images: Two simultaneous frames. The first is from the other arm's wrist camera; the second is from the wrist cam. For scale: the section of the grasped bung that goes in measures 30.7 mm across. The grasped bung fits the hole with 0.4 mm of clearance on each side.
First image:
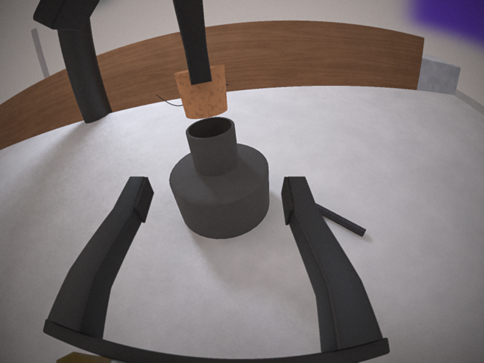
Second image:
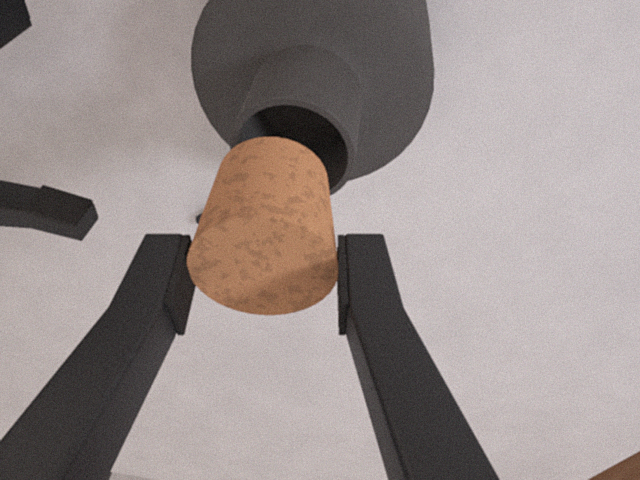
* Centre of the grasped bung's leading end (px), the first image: (206, 112)
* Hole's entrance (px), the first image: (209, 127)
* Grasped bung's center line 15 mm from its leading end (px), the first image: (202, 90)
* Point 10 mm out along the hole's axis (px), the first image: (207, 114)
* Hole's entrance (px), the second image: (292, 155)
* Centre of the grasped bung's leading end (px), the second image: (273, 183)
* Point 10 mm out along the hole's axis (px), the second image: (286, 178)
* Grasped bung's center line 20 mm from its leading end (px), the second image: (267, 238)
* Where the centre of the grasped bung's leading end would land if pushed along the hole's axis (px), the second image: (282, 154)
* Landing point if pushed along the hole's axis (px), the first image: (209, 128)
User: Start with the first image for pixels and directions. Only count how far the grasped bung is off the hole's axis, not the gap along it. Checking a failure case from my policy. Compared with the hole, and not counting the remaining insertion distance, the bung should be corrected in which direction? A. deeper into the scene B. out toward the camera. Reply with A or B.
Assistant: A
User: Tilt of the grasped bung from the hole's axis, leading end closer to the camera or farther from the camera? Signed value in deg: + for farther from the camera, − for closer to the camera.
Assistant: -7
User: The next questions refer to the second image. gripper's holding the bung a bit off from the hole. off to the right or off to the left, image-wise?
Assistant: to the left
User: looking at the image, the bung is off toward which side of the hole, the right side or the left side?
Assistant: the left side
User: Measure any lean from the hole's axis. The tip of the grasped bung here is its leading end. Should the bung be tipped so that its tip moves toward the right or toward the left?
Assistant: Its tip should move toward the right.
